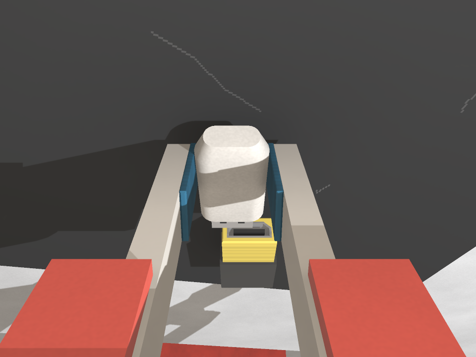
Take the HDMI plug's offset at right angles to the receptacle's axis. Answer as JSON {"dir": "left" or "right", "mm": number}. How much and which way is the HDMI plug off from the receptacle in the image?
{"dir": "left", "mm": 6.0}
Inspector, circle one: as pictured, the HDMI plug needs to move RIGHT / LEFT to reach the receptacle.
Right
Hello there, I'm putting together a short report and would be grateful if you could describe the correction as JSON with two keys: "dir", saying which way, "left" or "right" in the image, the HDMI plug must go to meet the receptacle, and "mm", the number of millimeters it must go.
{"dir": "right", "mm": 6.0}
